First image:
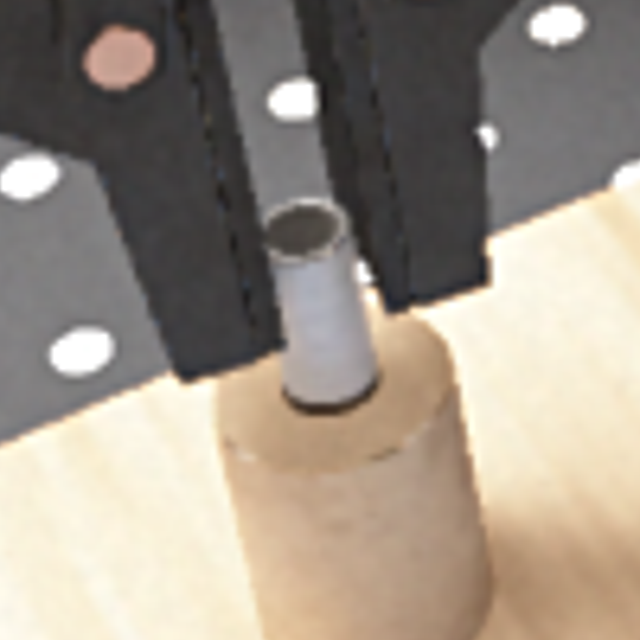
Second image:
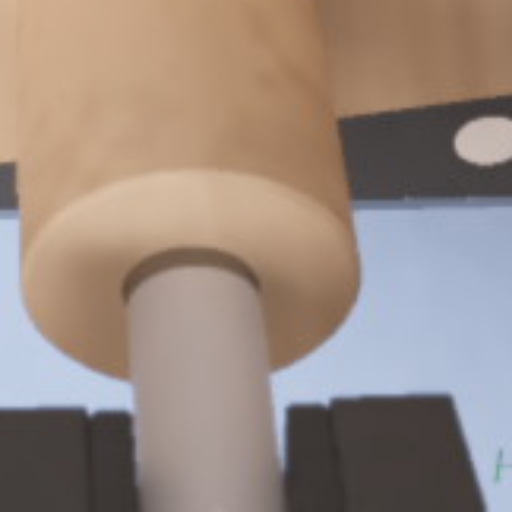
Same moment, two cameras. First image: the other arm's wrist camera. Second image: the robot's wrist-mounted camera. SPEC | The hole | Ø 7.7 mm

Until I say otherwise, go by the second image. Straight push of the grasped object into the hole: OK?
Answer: Yes. It's lined up and straight, so guide it straight in.
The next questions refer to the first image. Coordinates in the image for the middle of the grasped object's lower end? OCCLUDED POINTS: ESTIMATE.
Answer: [330, 369]
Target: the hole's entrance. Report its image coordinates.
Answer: [331, 382]
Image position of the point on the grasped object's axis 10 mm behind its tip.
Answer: [309, 272]
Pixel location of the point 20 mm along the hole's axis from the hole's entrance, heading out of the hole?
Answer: [289, 184]
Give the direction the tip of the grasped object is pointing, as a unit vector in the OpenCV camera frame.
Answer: [0.07, 0.81, 0.58]
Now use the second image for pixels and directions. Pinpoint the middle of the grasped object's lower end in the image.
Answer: [194, 309]
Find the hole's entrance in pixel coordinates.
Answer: [190, 290]
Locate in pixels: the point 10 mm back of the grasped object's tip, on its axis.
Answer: [209, 478]
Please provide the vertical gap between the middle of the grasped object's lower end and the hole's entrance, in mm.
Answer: 1 mm
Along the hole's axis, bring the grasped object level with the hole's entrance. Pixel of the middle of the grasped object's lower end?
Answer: [192, 290]
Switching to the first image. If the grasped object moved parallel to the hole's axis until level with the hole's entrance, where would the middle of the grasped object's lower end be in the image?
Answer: [332, 381]
